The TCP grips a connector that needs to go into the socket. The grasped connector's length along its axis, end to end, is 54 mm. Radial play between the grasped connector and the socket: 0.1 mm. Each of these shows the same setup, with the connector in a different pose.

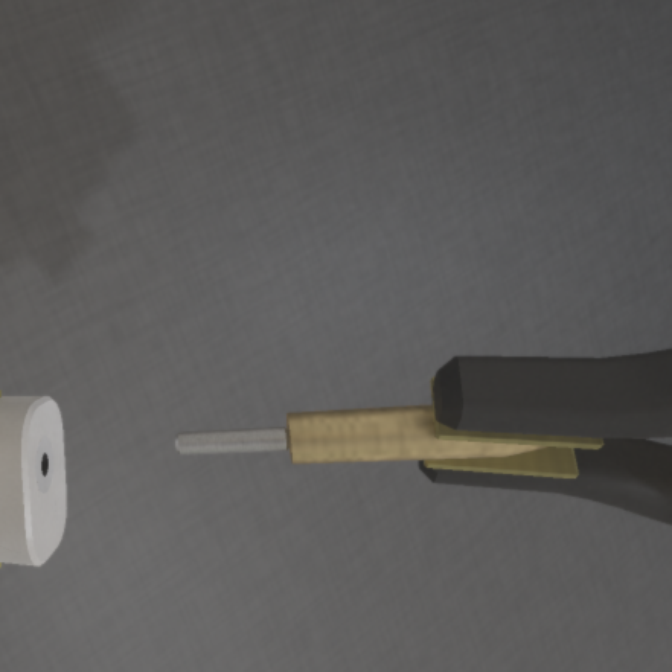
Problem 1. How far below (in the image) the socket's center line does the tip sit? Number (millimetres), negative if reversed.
-4.4
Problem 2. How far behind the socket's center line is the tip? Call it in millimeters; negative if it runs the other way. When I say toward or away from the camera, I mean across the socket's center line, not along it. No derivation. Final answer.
+4.8
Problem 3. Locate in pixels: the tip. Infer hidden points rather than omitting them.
[176, 443]

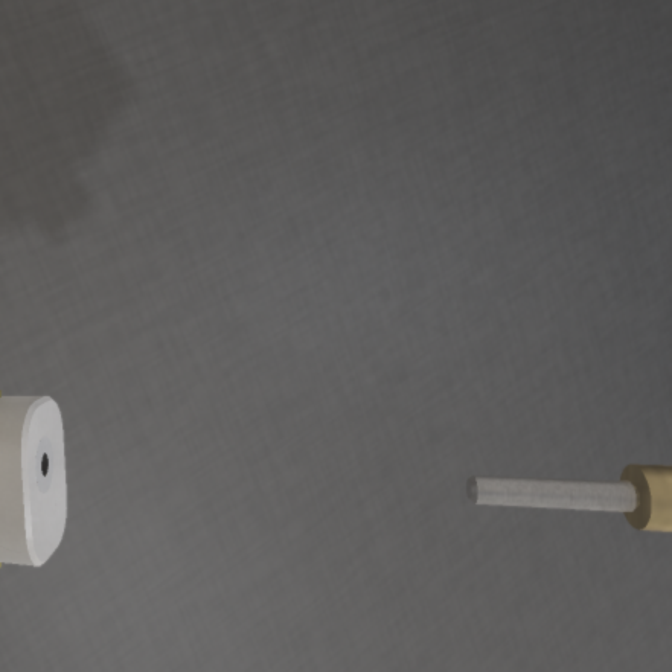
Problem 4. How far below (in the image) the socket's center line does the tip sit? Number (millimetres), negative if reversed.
+0.9
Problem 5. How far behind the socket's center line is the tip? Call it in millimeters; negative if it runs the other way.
-0.9
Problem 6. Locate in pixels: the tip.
[468, 489]

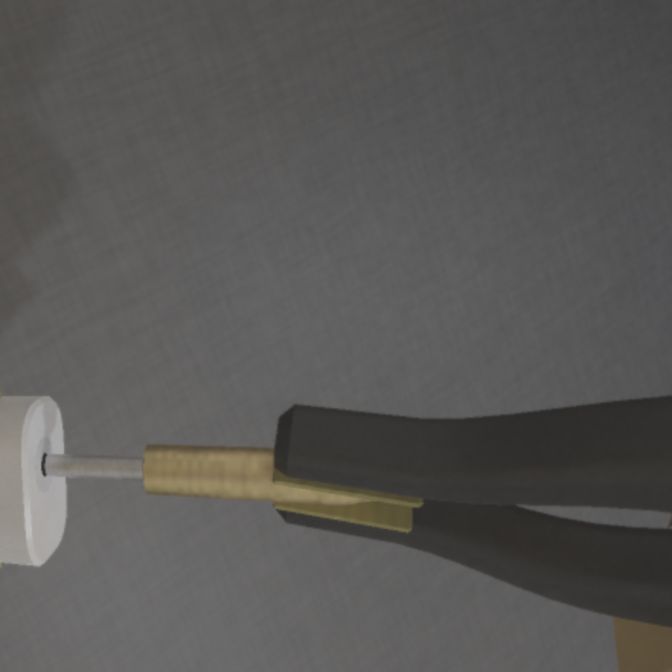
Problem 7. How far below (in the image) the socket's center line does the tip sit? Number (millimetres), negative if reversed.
0.0
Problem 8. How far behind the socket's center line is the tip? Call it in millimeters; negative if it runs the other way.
0.0
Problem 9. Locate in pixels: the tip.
[45, 464]

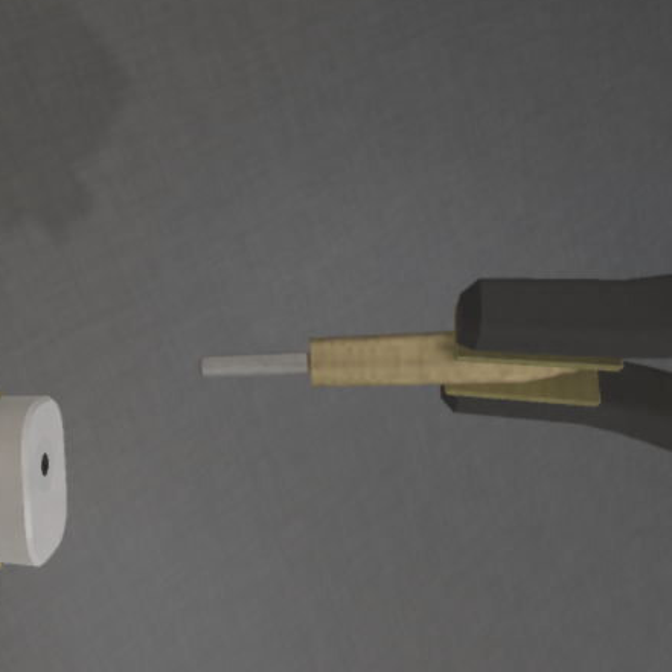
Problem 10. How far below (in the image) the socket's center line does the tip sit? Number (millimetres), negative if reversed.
-17.8
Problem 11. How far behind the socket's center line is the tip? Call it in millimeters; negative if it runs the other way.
+10.2
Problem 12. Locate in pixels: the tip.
[199, 366]

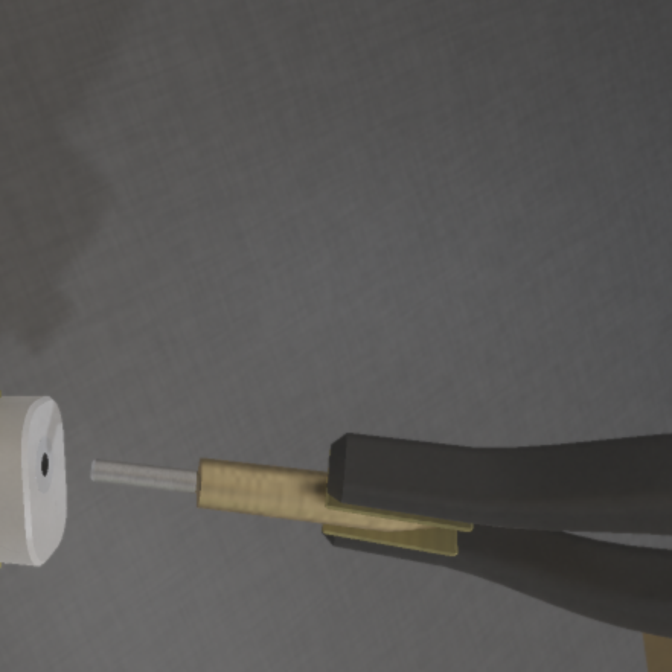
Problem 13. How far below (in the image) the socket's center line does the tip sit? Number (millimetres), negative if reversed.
+0.5
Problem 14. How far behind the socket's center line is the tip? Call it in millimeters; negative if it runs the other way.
+0.9
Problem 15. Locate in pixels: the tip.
[91, 469]

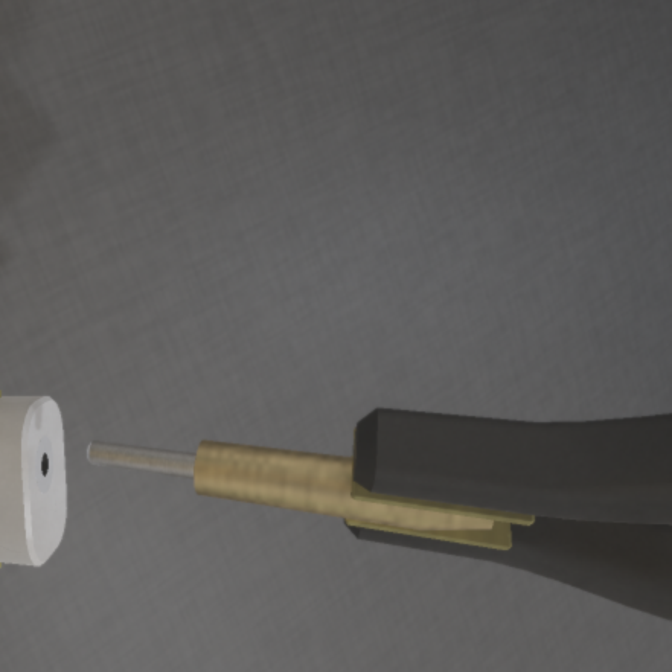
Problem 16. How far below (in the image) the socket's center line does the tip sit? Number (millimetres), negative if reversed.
-2.5
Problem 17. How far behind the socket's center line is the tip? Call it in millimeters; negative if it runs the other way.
-5.4
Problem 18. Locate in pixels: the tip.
[90, 451]

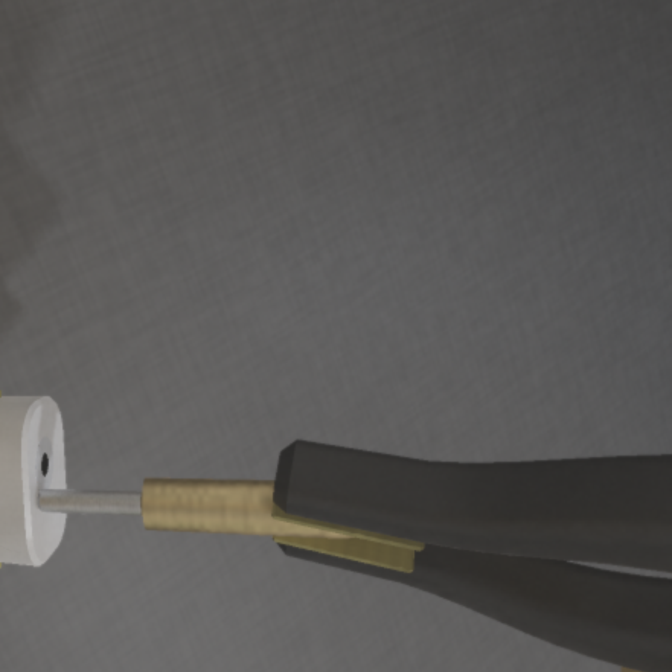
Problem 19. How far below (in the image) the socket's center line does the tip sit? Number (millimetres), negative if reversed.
+6.2
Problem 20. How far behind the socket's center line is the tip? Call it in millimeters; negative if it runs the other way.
-2.7
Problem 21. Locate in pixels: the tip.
[39, 500]

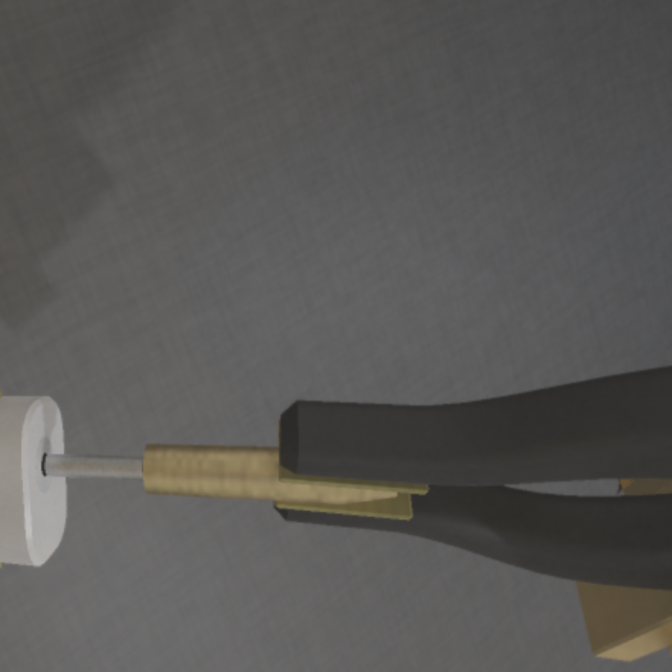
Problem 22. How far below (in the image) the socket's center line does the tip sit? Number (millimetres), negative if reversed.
0.0
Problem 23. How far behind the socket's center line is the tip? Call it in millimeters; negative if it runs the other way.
0.0
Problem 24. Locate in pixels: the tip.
[45, 464]
